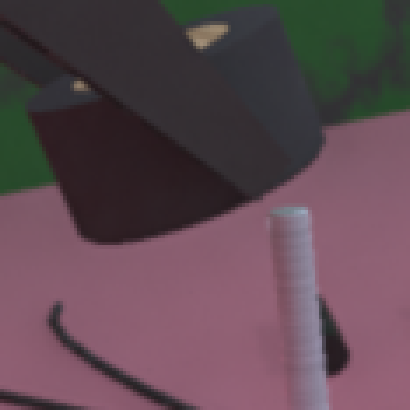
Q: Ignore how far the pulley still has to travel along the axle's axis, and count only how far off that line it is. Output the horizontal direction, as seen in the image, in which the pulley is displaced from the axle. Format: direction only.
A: left
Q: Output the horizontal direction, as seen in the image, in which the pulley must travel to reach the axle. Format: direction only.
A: right
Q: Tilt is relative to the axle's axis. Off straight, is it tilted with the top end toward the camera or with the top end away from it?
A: Top toward
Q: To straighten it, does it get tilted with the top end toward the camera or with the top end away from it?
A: Top away
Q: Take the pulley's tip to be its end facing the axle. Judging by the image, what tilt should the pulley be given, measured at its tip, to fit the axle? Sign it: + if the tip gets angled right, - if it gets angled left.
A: -15°
